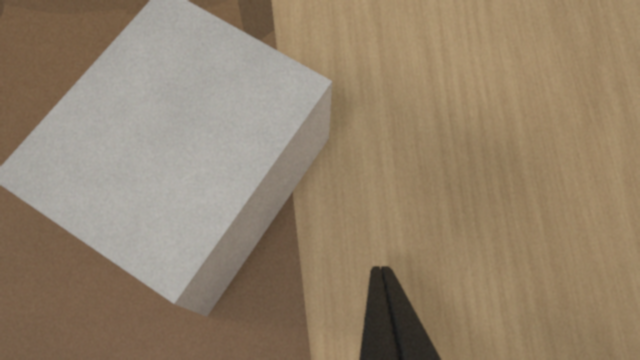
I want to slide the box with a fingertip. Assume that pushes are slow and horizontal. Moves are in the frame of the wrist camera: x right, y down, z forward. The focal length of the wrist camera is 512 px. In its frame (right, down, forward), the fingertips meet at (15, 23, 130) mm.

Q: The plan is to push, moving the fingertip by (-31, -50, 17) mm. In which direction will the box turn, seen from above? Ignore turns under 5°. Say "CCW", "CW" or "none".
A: CCW
